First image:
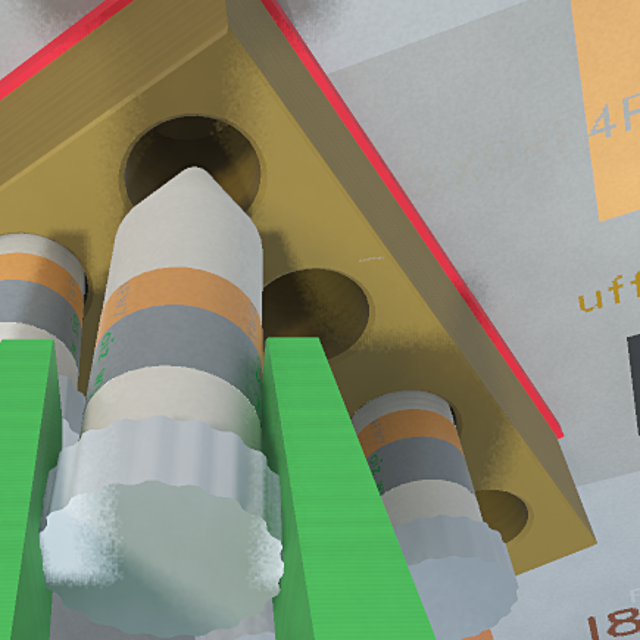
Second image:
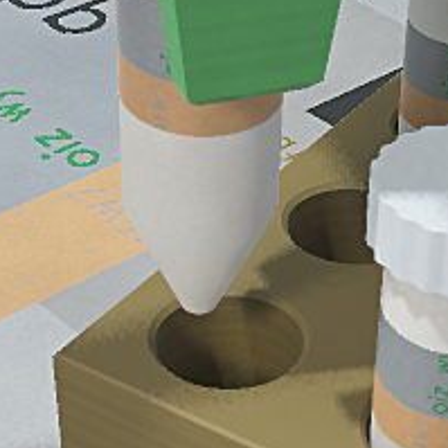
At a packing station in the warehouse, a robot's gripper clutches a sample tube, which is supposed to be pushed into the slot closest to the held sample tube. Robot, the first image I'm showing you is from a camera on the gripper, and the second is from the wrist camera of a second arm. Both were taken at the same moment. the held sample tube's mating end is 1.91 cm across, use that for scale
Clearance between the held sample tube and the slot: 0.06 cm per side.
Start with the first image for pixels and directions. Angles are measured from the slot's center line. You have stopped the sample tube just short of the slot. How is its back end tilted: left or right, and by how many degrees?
Left, 4°
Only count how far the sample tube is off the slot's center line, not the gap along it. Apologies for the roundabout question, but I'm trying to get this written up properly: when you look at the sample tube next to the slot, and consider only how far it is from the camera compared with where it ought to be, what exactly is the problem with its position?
It's too close to the camera
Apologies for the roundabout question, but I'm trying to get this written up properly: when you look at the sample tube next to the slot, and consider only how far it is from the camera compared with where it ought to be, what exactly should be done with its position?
Move it farther from the camera
